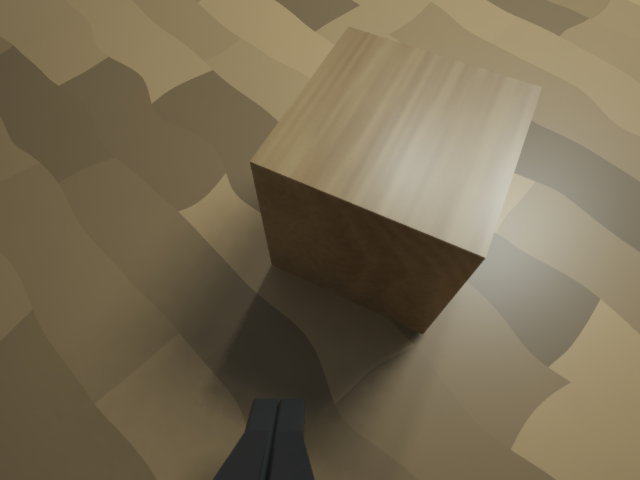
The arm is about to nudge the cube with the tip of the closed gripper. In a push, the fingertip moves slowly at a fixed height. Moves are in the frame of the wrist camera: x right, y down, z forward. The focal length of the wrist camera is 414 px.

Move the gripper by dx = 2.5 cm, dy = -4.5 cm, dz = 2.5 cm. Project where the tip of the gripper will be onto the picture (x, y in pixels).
(360, 245)

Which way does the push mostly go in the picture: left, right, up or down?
up

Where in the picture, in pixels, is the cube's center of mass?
(387, 188)

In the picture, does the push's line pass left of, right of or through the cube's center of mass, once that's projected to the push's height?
Through it

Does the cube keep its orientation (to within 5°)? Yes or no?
Yes
